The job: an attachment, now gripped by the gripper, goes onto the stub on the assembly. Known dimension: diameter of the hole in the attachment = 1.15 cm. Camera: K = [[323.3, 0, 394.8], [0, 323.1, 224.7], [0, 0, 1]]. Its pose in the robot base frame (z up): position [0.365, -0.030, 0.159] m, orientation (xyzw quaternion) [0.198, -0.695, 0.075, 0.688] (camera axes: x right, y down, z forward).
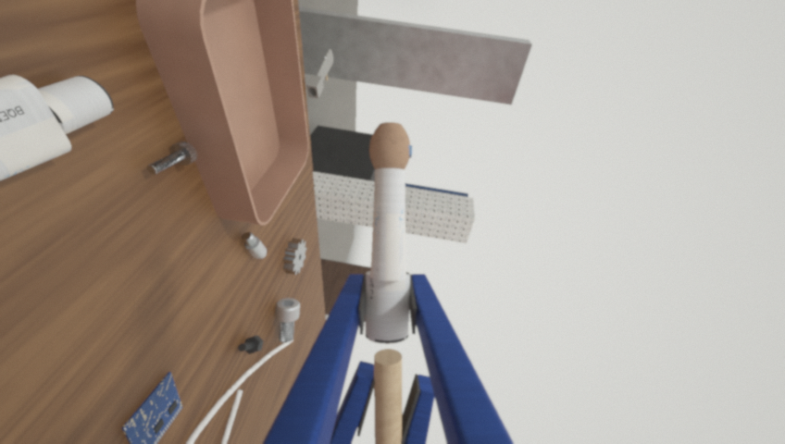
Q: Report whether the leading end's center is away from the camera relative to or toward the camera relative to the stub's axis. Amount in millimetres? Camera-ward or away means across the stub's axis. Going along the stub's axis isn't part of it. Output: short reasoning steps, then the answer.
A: Leading end at [386, 335], stub at [388, 356]
Gap along the axis ≈ 7.9 mm
Pushed straight on, it lands at [387, 354]
Its miss has a component of 2.3 px away from the camera
Scale that way ≈ 1.44 px/mm
Offset = 2.3 / 1.44 = 1.6 mm
Answer: 1.6 mm away
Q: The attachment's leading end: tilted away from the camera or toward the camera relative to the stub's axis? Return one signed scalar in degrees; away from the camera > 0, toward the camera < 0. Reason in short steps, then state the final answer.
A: If it were straight, the attachment would be seen about 61° from end-on
It's seen about 70° from end-on
Its back end leans 70 - 61 = 9° away from the camera, so its leading end points toward the camera
Answer: -9
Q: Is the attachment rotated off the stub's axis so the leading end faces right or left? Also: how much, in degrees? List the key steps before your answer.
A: Leading end at [386, 335]
50 mm back along its center line: [389, 209]
If it were straight, that would be at [386, 210]
The difference has a component of 2.7 px right
At about 2.63 px/mm, that's 2.7 / 2.63 = 1.0 mm
Its back end leans asin(1.0 / 50) = 1° that way, so its leading end points left
Answer: 1 degree left
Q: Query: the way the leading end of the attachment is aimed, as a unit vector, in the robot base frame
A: [-0.40, 0.91, 0.15]
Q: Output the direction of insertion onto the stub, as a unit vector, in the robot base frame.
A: [-0.53, 0.83, 0.16]
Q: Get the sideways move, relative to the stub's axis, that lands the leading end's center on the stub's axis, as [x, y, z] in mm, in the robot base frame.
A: [1.4, 0.8, 0.6]
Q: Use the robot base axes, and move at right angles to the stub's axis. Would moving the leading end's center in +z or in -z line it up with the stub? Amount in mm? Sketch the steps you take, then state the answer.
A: Move right ≈ 0.4 mm, along [0.00, -0.18, 0.98]
Move away from the camera ≈ -1.6 mm, along [-0.85, -0.52, -0.10]
z: 0.4 × 0.98 + -1.6 × -0.1 = 0.6 mm
Answer: 0.6 mm +z
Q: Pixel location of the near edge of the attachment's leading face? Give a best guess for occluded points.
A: [386, 344]
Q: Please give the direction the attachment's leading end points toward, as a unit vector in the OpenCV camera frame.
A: [-0.02, 1.00, 0.02]
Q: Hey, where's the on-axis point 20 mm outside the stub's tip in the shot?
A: [387, 308]
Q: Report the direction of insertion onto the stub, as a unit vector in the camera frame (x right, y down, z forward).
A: [0.00, 0.98, 0.17]
